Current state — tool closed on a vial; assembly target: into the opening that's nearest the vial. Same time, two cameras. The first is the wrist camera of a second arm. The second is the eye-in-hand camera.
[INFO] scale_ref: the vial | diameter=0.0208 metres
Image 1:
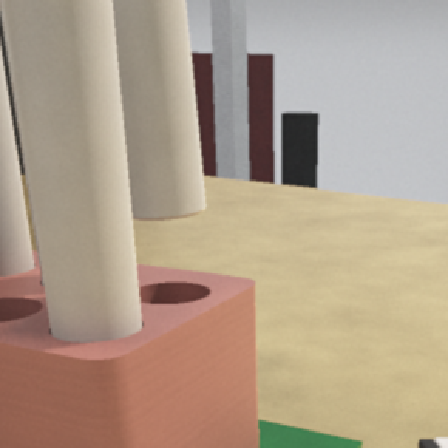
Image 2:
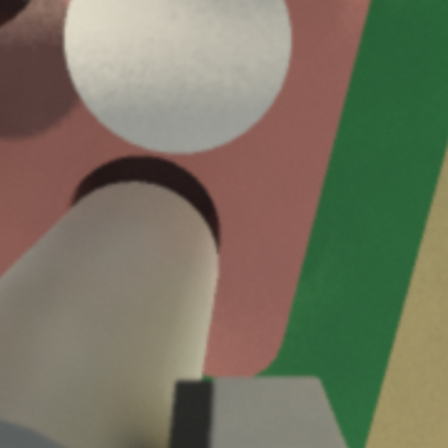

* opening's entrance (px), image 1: (170, 292)
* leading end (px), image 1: (166, 213)
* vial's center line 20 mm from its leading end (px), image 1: (155, 130)
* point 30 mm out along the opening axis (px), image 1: (162, 176)
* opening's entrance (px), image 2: (141, 234)
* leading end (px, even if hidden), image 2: (134, 265)
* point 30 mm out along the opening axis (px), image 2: (128, 277)
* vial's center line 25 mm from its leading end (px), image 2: (117, 297)
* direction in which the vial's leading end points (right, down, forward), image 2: [0.00, -0.18, 0.98]
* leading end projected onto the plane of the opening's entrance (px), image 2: (142, 236)
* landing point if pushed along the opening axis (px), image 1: (171, 292)

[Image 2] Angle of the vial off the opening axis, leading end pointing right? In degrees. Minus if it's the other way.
0.9

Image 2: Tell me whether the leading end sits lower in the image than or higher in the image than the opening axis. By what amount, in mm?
0 mm

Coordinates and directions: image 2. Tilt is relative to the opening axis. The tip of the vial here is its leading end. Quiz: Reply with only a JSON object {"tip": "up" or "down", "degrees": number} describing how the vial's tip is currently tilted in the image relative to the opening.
{"tip": "down", "degrees": 2.9}

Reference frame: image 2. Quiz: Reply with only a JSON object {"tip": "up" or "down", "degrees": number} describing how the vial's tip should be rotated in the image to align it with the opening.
{"tip": "up", "degrees": 2.9}

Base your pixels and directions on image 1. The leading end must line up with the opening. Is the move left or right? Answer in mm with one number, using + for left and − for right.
0
